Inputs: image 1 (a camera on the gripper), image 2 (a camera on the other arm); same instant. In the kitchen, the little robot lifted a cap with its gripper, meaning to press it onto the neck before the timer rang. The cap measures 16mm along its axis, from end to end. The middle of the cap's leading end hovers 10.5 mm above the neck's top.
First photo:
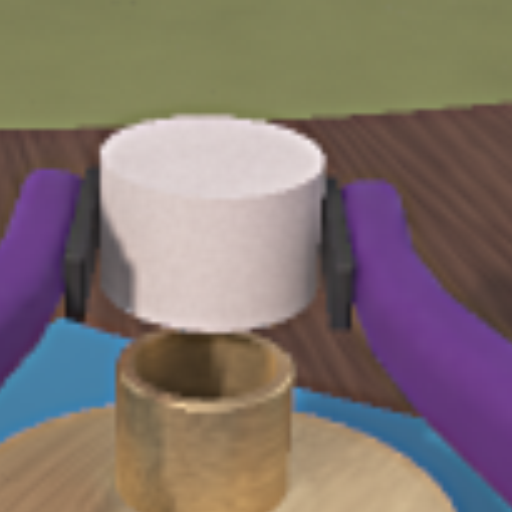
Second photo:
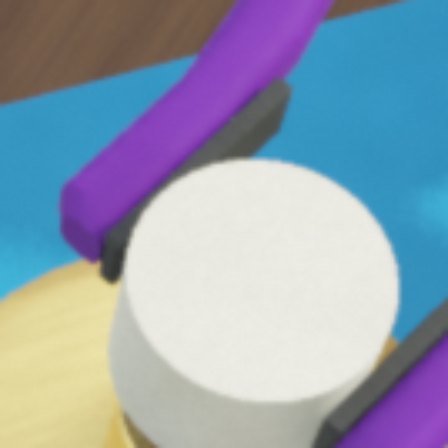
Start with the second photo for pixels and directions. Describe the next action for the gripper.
It's lined up and straight, so push it straight on.
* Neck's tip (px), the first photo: (205, 363)
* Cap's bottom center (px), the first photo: (208, 283)
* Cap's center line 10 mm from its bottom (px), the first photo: (211, 203)
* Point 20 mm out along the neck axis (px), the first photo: (210, 207)
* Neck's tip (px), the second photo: (219, 406)
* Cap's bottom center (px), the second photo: (234, 358)
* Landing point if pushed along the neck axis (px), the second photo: (217, 406)
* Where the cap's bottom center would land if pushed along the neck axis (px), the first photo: (206, 363)
